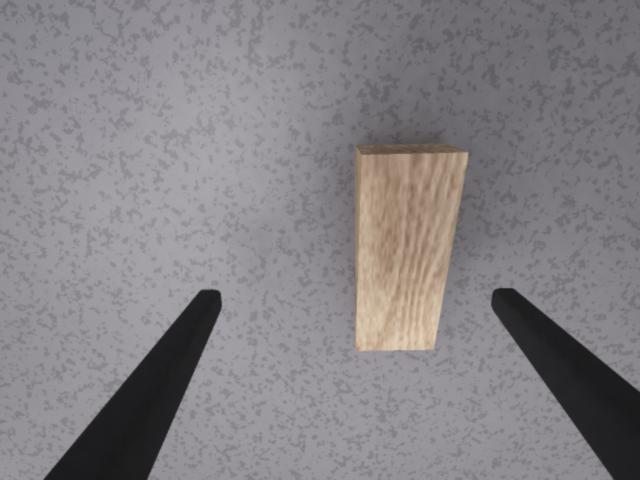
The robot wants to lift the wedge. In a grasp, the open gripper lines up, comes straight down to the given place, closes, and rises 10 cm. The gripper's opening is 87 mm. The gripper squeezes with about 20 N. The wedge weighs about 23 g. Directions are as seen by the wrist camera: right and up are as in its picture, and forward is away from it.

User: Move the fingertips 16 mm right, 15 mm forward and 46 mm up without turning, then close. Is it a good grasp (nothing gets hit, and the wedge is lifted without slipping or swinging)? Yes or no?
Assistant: Yes
